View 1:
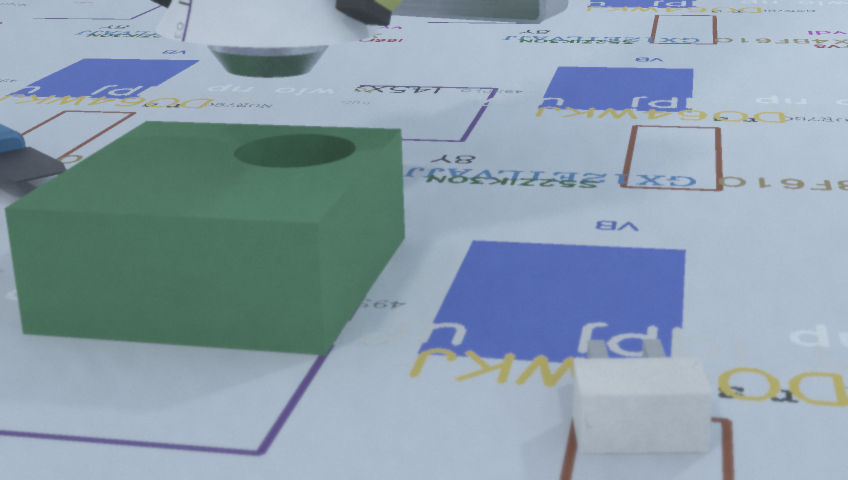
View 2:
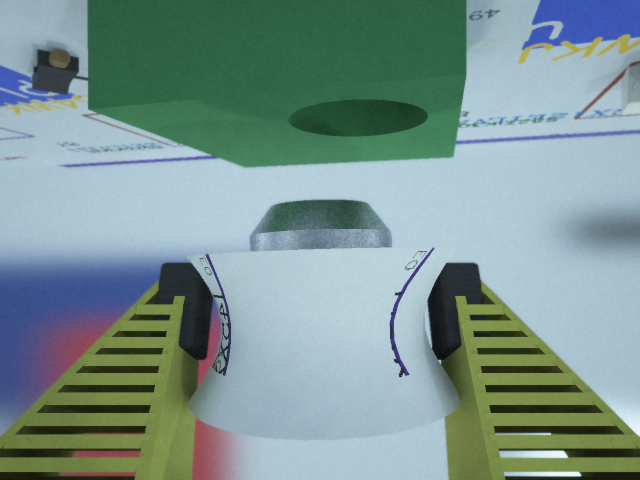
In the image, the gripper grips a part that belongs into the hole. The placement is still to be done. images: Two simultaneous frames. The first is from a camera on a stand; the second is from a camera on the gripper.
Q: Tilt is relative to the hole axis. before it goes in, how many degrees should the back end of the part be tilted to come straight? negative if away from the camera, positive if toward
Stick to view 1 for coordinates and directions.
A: +2°

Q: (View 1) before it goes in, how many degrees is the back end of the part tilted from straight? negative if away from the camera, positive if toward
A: -2°

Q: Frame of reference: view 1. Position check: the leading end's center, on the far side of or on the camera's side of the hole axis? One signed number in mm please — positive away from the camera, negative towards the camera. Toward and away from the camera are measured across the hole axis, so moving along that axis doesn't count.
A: 7.5

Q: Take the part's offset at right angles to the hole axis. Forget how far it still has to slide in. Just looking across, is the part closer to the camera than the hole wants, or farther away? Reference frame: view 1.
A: farther away

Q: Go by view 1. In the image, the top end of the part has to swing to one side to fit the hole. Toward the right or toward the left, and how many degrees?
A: Toward the left, 3°

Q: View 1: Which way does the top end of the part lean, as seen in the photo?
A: Right

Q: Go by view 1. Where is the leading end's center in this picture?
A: [268, 69]

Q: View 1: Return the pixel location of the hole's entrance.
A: [295, 150]

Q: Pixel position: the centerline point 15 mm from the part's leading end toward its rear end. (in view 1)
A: [267, 12]

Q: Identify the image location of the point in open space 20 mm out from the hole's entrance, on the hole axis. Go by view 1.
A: [290, 75]

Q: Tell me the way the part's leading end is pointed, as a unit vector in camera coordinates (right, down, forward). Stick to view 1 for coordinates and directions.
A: [-0.02, 0.95, 0.30]

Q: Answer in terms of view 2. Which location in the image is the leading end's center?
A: [319, 206]

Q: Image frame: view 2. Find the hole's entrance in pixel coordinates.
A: [357, 120]

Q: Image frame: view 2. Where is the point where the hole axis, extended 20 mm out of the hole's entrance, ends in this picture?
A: [357, 206]

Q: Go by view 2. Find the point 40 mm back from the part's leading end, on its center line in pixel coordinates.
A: [324, 386]

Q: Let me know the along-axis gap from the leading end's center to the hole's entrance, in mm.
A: 20.2 mm

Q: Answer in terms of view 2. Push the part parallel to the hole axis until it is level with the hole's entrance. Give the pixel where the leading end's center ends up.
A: [319, 117]

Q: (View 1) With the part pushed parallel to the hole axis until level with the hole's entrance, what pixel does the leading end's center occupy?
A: [273, 143]
